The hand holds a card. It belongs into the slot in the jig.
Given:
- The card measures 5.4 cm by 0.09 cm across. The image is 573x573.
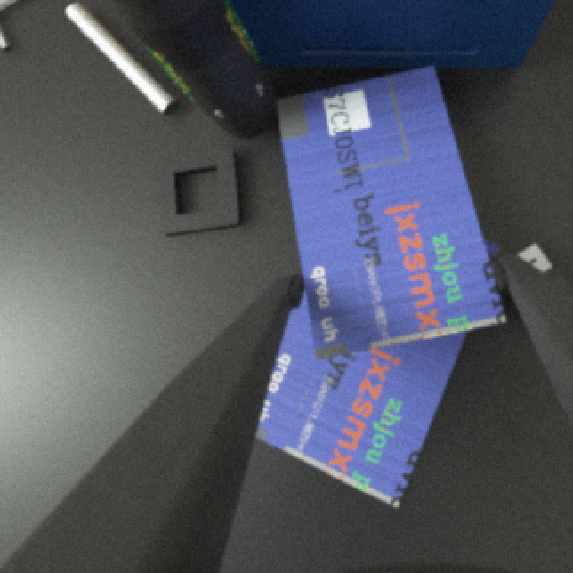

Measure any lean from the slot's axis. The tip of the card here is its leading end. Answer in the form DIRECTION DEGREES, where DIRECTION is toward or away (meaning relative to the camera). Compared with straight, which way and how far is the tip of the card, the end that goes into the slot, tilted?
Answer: away 9
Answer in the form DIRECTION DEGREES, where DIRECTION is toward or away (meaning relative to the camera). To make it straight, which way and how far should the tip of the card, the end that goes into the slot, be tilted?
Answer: toward 9
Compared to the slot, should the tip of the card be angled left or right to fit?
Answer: Right.
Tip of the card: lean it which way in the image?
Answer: Right
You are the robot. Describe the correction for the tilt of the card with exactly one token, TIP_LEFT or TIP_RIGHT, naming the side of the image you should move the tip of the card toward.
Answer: TIP_RIGHT
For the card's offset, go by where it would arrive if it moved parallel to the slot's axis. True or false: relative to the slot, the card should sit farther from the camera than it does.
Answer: False
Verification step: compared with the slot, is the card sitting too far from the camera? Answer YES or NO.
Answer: YES
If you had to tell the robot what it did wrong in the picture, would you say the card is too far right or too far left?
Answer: I'd say it's too far left.
